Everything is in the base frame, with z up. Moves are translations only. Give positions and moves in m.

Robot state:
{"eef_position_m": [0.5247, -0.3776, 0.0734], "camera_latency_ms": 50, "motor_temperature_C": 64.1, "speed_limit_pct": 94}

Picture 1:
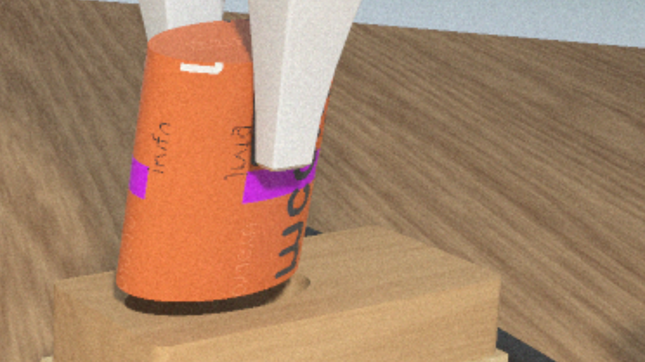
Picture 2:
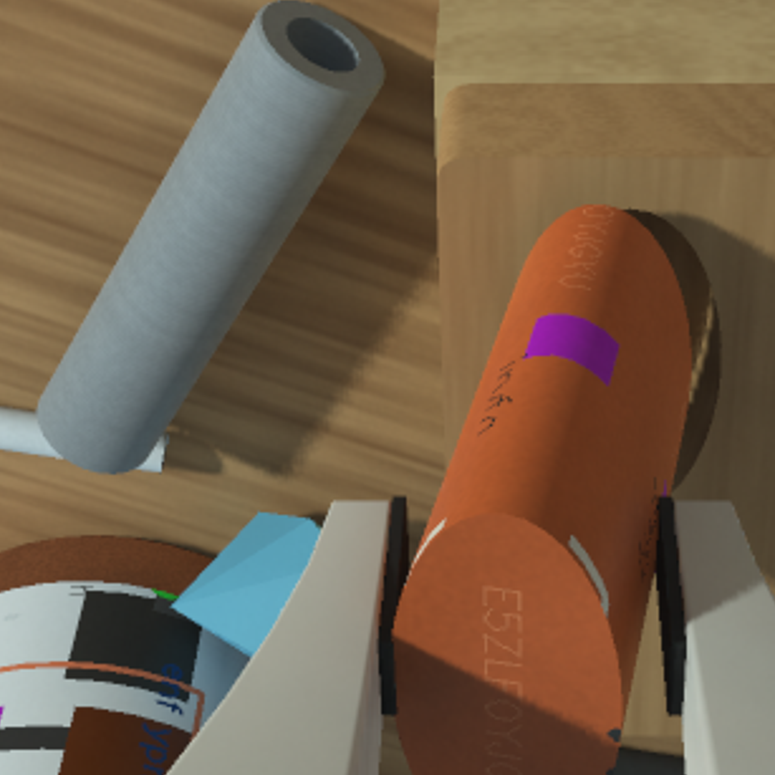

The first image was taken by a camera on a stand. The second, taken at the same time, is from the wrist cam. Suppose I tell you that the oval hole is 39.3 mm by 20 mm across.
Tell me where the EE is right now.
[0.5247, -0.3776, 0.0734]
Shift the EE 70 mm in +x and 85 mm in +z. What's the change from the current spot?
[0.0700, 0.0000, 0.0850]
